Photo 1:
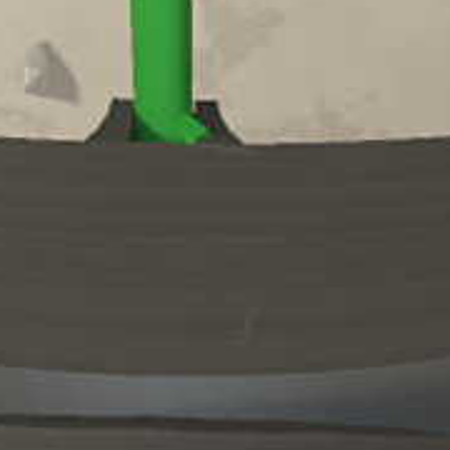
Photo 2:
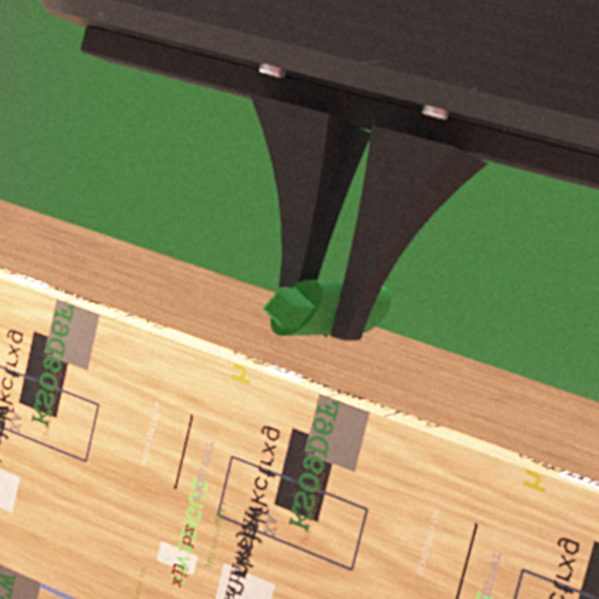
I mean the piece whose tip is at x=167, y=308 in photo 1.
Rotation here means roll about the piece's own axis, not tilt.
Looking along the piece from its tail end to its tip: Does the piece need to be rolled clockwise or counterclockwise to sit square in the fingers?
Clockwise
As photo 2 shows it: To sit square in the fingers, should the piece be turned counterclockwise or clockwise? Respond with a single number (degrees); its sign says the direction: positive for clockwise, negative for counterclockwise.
-27
